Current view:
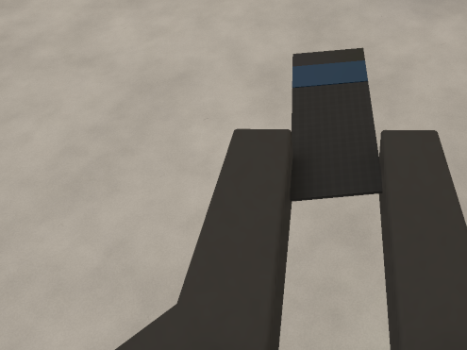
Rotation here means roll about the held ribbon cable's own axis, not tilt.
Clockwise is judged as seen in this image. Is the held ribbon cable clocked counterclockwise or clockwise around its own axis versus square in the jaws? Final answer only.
Counterclockwise
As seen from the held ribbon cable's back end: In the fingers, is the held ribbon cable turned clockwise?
No
